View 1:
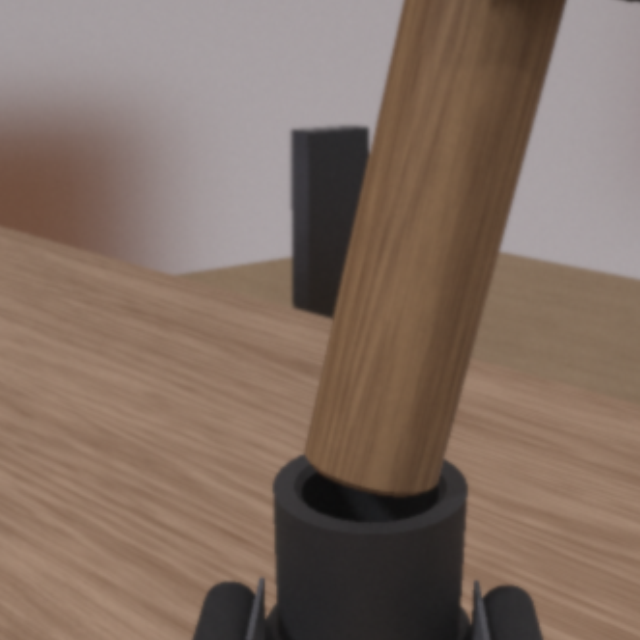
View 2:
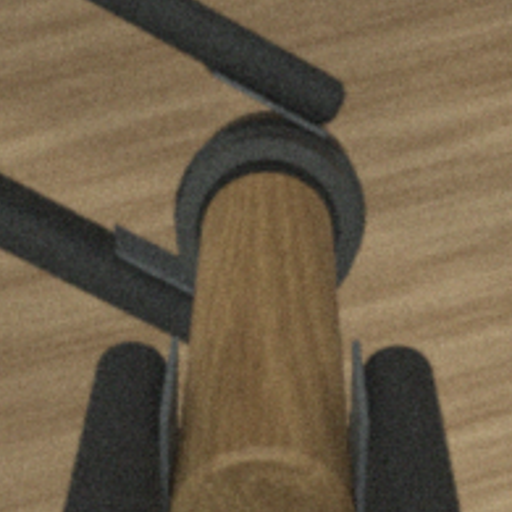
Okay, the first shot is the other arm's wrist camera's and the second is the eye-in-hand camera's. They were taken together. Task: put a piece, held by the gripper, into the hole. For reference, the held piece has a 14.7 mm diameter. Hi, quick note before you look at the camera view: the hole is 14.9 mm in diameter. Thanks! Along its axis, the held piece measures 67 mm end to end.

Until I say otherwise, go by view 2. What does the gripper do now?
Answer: Swing the piece's back end 14° toward the top of the picture, pivoting on its tip. Then slide it straight in.
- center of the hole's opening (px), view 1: [370, 484]
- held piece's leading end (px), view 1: [369, 470]
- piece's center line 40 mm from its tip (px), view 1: [464, 84]
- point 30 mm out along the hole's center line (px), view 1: [374, 209]
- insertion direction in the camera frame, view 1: [-0.01, 0.86, 0.51]
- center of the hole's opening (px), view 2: [267, 231]
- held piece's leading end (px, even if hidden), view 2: [267, 232]
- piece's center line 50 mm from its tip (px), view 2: [264, 435]
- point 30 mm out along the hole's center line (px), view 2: [262, 264]
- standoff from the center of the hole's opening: 1.8 mm
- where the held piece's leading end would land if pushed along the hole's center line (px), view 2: [267, 230]
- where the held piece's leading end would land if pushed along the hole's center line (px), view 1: [369, 485]
